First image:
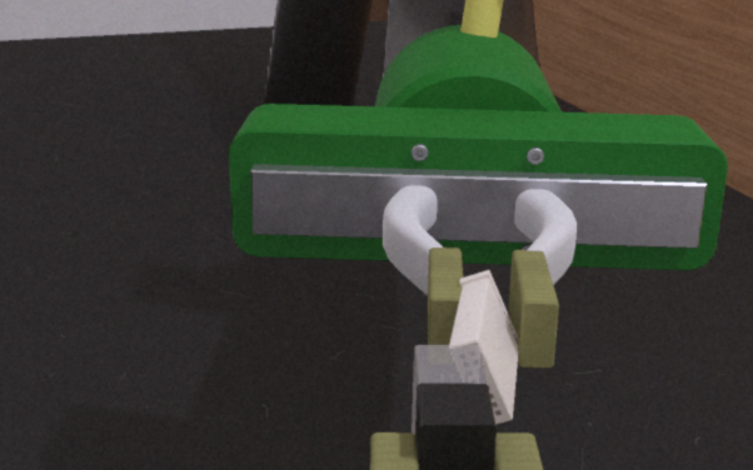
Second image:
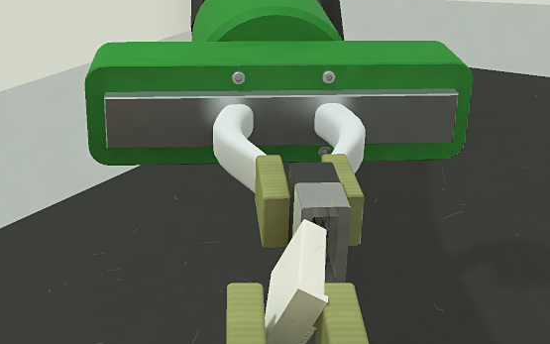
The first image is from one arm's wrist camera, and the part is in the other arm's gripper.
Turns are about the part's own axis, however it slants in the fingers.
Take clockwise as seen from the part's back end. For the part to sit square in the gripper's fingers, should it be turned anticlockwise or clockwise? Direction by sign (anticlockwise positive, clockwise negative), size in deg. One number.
24

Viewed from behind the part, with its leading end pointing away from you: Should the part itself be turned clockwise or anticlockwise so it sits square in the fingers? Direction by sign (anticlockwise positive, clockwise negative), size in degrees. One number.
24
